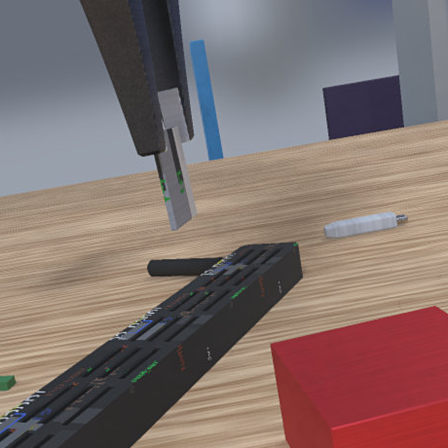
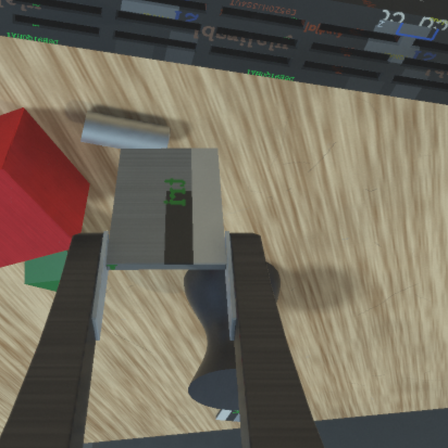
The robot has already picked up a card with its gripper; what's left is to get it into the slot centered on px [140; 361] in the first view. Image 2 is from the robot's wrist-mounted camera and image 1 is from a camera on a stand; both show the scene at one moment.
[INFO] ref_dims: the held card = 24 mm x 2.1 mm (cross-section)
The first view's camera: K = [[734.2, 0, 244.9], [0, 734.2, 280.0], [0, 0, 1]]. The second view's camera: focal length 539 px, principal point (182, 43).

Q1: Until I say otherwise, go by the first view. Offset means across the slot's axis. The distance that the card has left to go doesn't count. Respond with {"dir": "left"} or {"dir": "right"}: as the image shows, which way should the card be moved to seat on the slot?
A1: {"dir": "left"}
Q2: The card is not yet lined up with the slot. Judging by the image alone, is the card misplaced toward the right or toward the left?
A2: Toward the right
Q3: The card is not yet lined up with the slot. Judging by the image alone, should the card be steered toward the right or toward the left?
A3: Toward the left
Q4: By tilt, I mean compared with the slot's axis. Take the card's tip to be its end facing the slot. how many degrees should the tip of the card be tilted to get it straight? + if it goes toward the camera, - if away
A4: -2°
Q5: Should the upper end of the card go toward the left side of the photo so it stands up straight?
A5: No
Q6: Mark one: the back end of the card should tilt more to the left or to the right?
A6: right
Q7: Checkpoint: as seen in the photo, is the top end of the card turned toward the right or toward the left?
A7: left
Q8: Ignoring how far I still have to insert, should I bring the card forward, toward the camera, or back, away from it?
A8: I should bring it forward.
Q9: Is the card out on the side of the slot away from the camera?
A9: Yes
